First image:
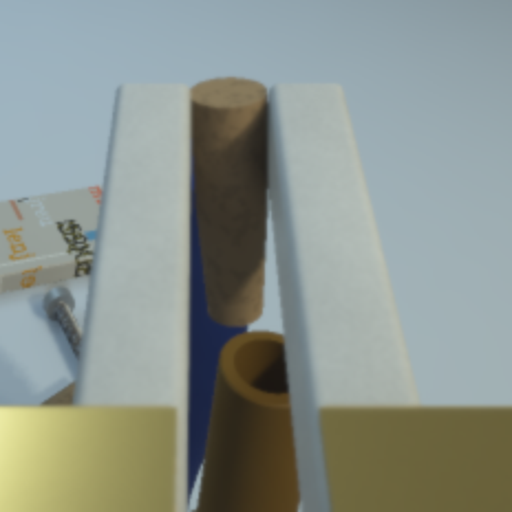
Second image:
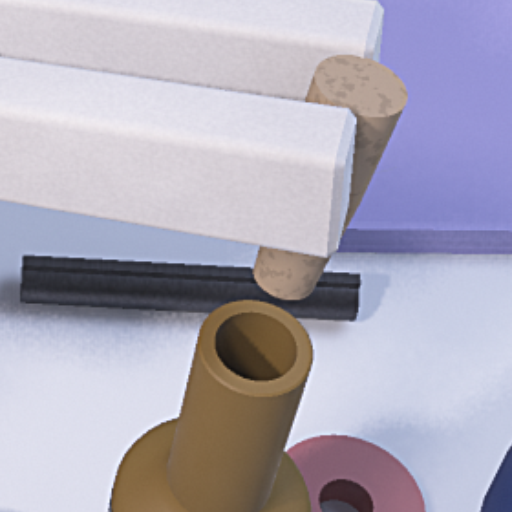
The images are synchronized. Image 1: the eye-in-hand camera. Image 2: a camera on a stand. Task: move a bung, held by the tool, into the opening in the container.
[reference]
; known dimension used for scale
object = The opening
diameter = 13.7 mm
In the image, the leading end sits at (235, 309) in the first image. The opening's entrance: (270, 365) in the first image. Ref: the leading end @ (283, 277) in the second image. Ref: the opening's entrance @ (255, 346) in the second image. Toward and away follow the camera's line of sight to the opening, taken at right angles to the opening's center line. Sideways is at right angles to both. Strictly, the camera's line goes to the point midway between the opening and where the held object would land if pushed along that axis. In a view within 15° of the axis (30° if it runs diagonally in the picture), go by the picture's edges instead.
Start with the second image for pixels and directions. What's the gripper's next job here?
Swing the bung's back end 4 deg left and 9 deg to the near side, pivoting on its leading end. Move the bung 0.13 cm left and 0.78 cm to the near side. Then slide it straight in.
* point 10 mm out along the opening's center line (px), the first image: (277, 319)
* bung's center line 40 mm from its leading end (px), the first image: (228, 103)
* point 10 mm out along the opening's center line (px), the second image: (265, 311)
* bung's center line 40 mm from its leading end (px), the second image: (356, 96)
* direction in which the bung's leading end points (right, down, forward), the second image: [-0.13, 0.74, 0.66]
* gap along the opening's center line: 1.01 cm
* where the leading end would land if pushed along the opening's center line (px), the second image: (273, 312)
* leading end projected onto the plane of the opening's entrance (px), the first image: (228, 355)
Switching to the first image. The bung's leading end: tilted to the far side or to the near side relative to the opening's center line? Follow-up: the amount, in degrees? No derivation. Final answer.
near side, 3 deg
